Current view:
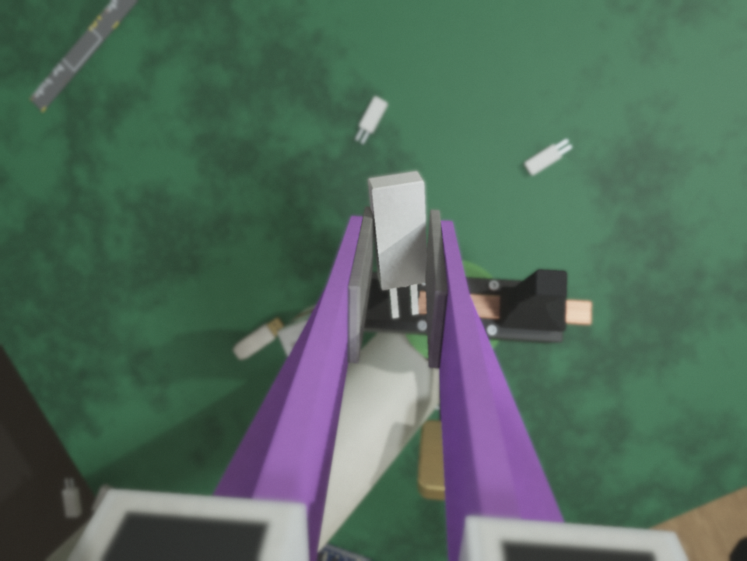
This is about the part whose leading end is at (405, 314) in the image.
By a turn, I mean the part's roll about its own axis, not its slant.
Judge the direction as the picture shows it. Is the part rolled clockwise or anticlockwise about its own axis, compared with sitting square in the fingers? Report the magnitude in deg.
Anticlockwise, 13°
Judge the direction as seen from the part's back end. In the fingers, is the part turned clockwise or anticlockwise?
Anticlockwise
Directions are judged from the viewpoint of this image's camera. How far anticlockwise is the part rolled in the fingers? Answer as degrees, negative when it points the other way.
13
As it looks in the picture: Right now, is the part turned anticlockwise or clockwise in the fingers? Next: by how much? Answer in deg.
Anticlockwise, 13°
